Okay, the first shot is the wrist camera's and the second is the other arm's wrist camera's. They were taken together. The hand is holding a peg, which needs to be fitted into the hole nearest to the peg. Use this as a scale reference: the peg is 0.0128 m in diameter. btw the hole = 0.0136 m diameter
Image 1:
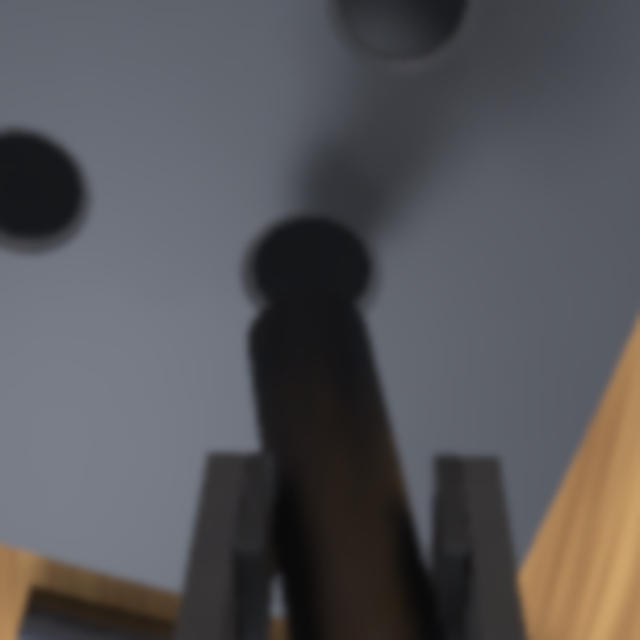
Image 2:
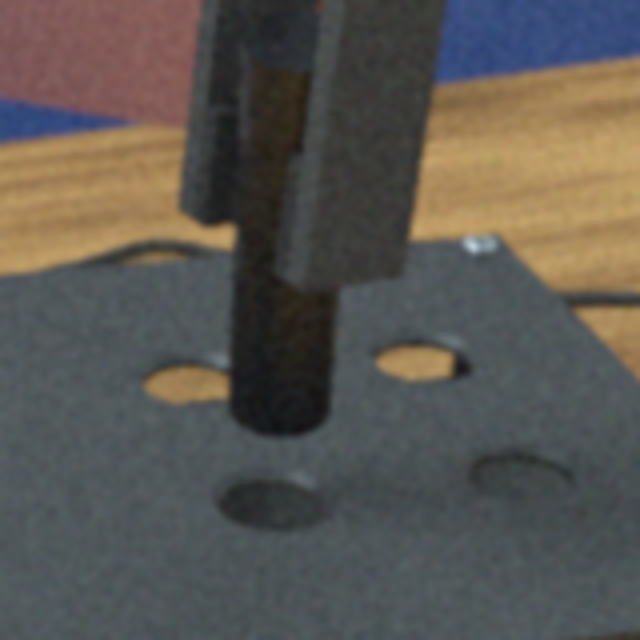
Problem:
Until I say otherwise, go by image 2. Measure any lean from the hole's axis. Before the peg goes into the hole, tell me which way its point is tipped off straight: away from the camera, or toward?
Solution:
Away

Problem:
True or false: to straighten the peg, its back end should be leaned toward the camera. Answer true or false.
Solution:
false
